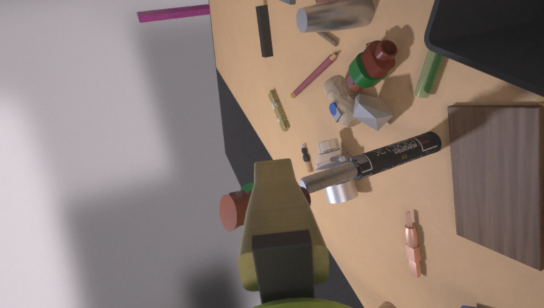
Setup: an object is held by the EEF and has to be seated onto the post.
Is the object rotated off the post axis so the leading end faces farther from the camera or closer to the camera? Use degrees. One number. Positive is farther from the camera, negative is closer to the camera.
21
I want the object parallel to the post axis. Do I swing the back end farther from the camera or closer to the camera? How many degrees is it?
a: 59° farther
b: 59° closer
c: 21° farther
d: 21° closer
c
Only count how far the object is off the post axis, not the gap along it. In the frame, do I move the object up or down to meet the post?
up
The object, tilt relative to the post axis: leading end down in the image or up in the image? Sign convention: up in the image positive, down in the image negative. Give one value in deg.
-7
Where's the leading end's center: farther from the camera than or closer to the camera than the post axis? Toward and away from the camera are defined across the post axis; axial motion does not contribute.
closer
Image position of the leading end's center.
[302, 199]
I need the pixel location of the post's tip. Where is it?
[303, 186]
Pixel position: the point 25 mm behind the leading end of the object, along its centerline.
[270, 204]
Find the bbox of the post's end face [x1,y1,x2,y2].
[299, 180, 306, 193]
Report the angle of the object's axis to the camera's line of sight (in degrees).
49
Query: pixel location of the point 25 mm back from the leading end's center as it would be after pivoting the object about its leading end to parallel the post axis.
[266, 212]
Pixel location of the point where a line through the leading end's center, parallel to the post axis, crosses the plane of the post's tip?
[310, 196]
